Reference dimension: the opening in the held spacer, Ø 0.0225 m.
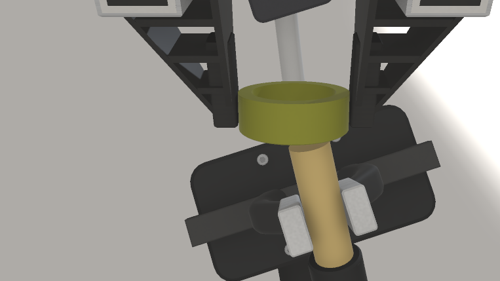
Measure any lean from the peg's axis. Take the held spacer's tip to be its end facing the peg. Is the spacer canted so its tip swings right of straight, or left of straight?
Left
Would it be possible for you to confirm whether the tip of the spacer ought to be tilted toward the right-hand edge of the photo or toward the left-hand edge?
It ought to be tilted toward the right-hand edge.
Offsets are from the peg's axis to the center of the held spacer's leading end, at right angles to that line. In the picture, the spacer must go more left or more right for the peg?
More right
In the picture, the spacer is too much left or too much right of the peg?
Too much left
